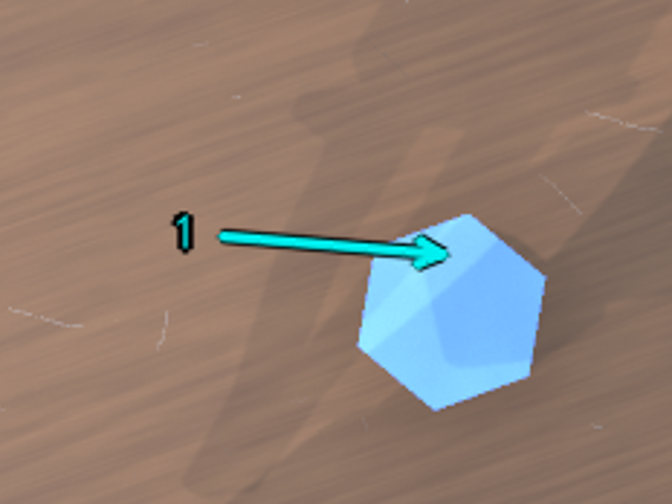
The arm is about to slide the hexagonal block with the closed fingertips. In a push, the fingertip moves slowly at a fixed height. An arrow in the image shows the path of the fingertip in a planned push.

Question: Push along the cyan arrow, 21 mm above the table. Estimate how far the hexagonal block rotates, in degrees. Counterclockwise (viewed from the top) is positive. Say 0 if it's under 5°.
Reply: -34
